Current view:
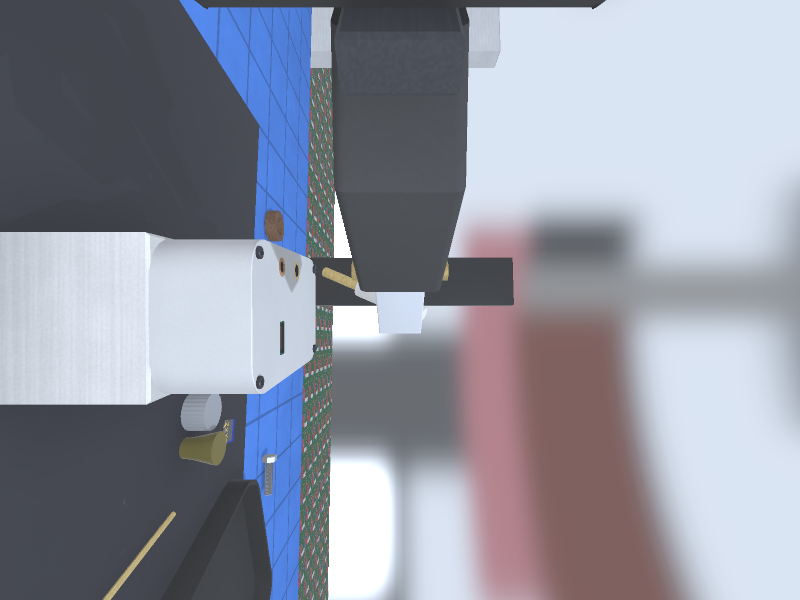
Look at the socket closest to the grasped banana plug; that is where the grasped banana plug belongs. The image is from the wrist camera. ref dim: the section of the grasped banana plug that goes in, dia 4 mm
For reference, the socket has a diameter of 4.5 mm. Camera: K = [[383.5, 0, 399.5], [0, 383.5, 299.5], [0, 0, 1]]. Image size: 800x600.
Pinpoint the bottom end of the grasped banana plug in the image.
(323, 271)
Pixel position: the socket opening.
(282, 267)
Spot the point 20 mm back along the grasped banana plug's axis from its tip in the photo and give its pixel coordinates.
(364, 288)
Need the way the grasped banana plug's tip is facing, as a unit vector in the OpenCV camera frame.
[-0.87, -0.37, 0.33]
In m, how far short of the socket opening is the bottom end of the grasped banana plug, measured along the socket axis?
0.0169 m
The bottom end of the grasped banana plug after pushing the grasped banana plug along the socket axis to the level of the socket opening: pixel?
(283, 271)
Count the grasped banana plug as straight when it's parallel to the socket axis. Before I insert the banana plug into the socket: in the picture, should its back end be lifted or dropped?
Lifted
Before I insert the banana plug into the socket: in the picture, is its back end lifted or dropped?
Dropped
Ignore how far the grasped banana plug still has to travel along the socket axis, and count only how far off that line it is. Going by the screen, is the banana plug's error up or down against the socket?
The error is down on the screen.
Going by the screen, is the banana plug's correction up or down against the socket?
The correction is up on the screen.
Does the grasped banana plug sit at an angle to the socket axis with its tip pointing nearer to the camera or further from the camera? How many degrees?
22° further
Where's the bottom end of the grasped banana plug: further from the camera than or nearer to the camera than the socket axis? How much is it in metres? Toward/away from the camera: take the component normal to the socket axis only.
0.0015 m further
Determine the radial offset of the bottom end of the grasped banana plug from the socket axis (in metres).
0.0023
